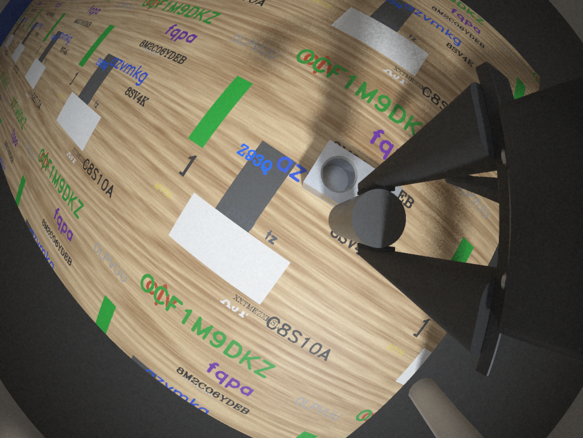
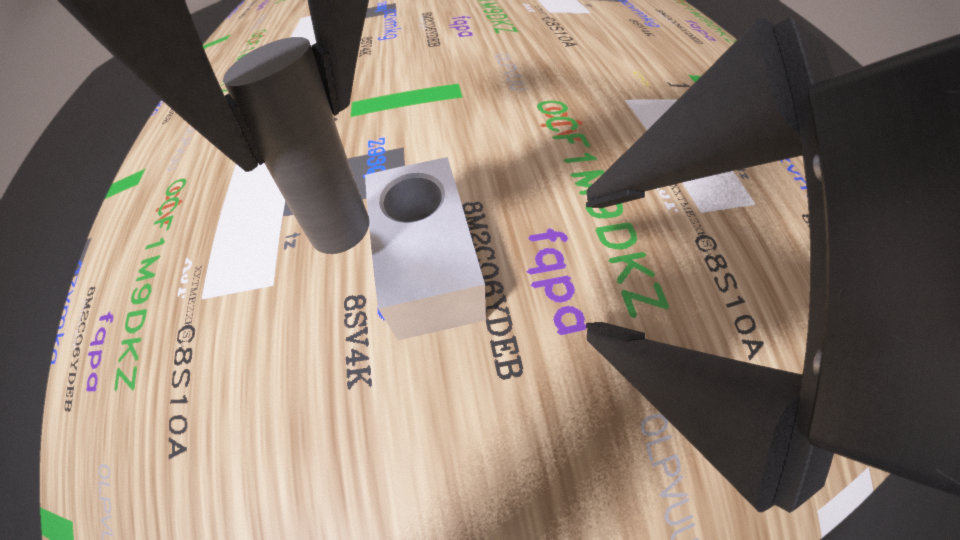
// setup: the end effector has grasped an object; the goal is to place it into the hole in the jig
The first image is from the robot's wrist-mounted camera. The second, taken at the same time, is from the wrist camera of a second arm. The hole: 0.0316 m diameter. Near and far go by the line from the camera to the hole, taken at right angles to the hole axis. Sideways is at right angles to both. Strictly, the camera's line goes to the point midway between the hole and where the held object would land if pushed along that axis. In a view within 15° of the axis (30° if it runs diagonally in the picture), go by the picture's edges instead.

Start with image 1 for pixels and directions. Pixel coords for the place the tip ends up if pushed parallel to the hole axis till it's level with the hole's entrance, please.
[341, 219]

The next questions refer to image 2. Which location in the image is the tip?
[338, 227]

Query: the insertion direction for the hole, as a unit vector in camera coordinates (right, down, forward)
[0.02, 0.52, 0.85]

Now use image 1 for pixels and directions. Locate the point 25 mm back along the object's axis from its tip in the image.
[352, 219]

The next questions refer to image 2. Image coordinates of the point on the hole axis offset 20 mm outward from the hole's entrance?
[405, 169]

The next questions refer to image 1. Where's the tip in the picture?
[345, 220]

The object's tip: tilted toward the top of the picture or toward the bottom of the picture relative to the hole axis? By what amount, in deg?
0.8° down

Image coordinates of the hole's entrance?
[339, 174]

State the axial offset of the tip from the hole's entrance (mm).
16.8

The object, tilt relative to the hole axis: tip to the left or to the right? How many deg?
0.0°

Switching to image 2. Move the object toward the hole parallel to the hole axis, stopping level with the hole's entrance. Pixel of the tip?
[349, 247]

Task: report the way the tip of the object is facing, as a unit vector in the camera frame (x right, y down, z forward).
[0.01, 0.53, 0.85]

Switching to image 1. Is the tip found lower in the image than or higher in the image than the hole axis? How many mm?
42.8 mm lower

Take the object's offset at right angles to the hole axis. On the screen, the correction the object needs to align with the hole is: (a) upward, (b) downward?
(a) upward

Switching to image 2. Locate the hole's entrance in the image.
[411, 196]

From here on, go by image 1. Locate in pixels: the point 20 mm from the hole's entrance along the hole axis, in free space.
[343, 169]

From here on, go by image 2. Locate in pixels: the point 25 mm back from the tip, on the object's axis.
[320, 190]
